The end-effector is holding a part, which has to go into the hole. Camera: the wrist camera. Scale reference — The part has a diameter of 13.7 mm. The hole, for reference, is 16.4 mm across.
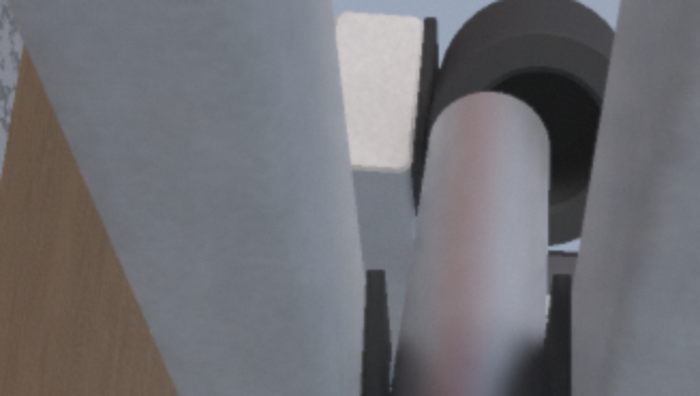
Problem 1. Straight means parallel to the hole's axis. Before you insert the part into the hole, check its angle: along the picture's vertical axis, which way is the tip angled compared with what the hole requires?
Up
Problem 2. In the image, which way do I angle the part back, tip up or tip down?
Tip down
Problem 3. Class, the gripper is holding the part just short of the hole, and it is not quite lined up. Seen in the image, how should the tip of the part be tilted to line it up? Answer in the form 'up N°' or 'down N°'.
down 11°
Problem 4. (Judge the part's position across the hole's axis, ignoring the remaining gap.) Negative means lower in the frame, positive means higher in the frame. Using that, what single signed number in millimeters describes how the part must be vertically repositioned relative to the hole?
-1 mm
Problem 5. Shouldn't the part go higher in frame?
No
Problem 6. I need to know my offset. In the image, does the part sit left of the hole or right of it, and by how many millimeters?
Left of it, 6 mm
